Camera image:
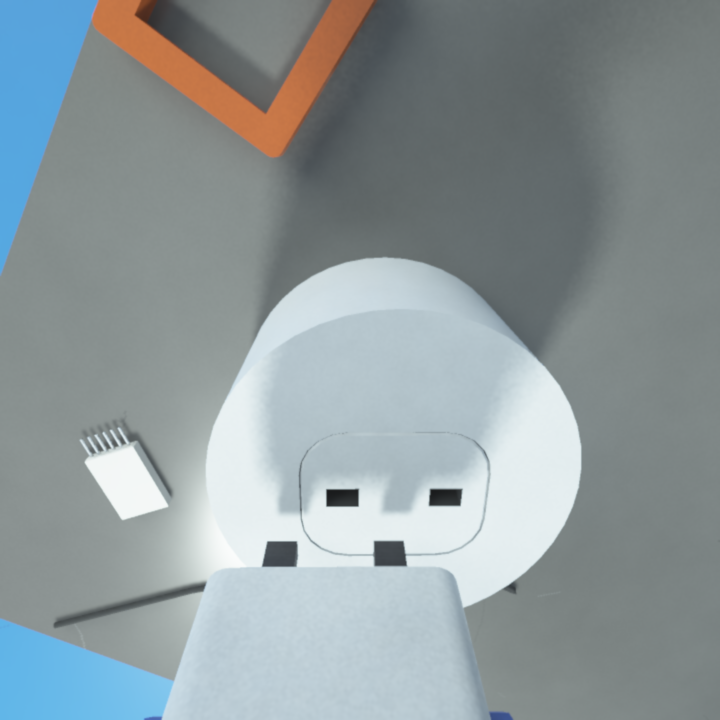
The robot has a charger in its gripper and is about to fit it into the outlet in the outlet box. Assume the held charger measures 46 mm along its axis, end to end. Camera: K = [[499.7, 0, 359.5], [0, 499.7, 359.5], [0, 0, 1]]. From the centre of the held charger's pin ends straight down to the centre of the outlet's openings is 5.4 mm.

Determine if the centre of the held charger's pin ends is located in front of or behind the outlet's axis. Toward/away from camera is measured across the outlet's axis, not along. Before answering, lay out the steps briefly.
Leading end at [335, 546], outlet at [394, 497]
Gap along the axis ≈ 5.4 mm
Pushed straight in, it lands at [336, 528]
Its miss has a component of 28.2 px away from the viewer
Scale that way ≈ 3.71 px/mm
Offset = 28.2 / 3.71 = 7.6 mm
=> behind

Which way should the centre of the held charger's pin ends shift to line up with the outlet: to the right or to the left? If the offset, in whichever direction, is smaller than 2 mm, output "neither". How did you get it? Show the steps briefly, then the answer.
Leading end at [335, 546], outlet at [394, 497]
Gap along the axis ≈ 5.4 mm
Pushed straight in, it lands at [336, 528]
Its miss has a component of 59.1 px to the left
Scale that way ≈ 4.62 px/mm
Offset = 59.1 / 4.62 = 12.8 mm
=> right

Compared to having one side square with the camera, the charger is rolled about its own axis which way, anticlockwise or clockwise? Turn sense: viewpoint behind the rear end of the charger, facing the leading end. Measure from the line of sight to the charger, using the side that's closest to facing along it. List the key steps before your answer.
Across its leading end, its midline runs from [267, 546] to [403, 546]
Square to the camera, that would run from [267, 544] to [403, 548]
So it's rolled about 2° anticlockwise
=> anticlockwise
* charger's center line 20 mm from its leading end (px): [332, 631]
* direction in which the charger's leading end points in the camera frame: [-0.02, -0.39, 0.92]
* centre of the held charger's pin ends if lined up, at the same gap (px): [396, 514]
